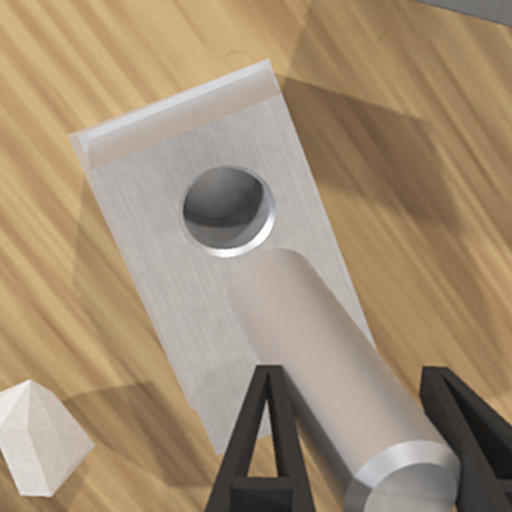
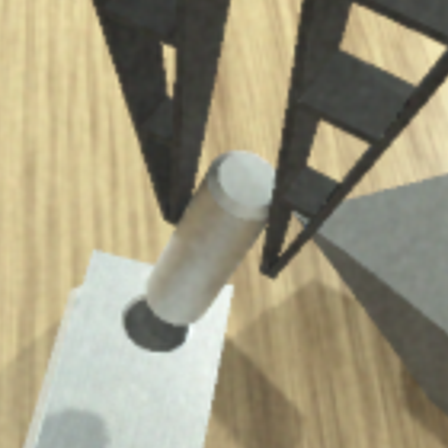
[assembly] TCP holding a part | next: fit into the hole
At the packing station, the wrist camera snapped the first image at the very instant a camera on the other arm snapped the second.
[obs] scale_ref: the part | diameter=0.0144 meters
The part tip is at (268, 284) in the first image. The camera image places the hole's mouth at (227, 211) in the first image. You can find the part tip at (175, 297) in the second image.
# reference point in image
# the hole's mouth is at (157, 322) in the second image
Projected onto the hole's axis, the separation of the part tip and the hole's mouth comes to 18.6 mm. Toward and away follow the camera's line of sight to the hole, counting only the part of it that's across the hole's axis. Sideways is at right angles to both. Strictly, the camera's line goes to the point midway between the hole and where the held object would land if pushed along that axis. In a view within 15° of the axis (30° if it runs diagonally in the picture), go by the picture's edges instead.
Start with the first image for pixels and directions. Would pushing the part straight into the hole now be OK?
Not yet. Tilt the part's rear end 6.7 degrees left and 7.9 degrees towards the camera, pivoting on its leading end. Shift the part 1.8 mm left and 5.8 mm towards the camera. Then push it straight in.
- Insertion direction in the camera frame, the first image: [-0.06, -0.30, 0.95]
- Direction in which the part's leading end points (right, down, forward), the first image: [-0.21, -0.38, 0.90]
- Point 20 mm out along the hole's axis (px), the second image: (173, 270)
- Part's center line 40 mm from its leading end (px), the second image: (235, 201)
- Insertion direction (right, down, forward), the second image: [-0.11, 0.59, 0.80]
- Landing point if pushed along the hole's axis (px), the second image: (160, 345)
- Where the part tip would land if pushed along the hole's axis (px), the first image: (248, 236)
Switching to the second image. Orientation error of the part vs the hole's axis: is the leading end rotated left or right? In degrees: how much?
Left, 7.2 degrees
